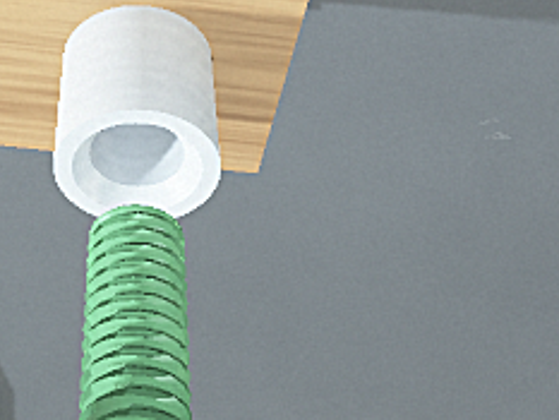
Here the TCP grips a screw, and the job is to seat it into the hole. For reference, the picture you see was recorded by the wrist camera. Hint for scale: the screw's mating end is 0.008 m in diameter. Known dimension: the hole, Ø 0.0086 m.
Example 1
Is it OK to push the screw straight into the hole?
Yes. It's lined up and straight, so push it straight in.
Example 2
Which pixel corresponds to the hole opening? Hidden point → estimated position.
(136,169)
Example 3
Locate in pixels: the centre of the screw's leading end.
(136,233)
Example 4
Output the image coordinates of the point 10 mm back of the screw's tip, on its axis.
(135,363)
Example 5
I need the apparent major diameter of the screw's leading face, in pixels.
93
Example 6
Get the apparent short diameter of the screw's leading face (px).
60
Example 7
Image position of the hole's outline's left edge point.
(88,168)
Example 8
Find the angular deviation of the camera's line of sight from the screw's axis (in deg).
56
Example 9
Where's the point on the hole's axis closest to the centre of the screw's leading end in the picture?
(136,233)
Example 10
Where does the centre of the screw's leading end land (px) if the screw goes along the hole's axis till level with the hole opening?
(137,168)
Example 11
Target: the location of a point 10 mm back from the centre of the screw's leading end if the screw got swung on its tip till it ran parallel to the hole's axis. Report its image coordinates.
(135,363)
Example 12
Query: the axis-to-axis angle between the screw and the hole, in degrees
0
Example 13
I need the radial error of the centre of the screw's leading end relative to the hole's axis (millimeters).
0
